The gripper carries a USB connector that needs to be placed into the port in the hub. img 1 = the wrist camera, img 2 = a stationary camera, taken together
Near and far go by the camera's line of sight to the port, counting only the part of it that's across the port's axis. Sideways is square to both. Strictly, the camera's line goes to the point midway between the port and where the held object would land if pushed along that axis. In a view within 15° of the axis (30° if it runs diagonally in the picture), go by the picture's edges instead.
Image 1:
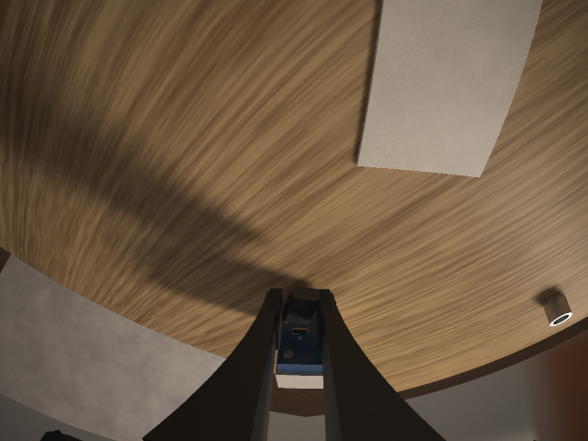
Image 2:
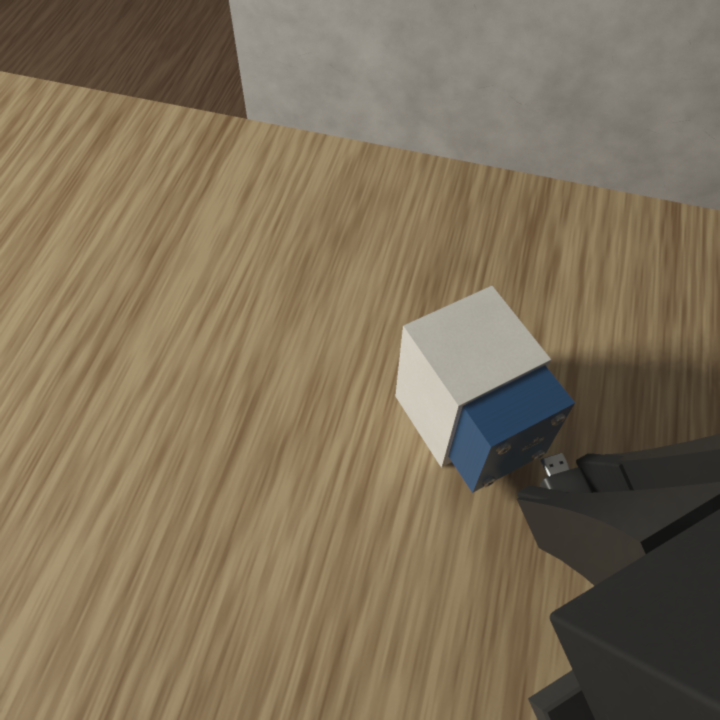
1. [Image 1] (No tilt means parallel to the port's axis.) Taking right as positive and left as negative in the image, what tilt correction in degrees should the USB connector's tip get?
12°
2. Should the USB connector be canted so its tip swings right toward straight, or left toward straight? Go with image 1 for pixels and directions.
Right
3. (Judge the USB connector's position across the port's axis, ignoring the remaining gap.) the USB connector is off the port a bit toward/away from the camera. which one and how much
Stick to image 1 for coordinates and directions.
away, 3 mm
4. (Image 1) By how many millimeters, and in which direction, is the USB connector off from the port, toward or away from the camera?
3 mm away from the camera
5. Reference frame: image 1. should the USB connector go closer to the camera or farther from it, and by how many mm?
closer to the camera, 3 mm
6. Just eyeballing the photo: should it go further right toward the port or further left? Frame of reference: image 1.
It should go further right.
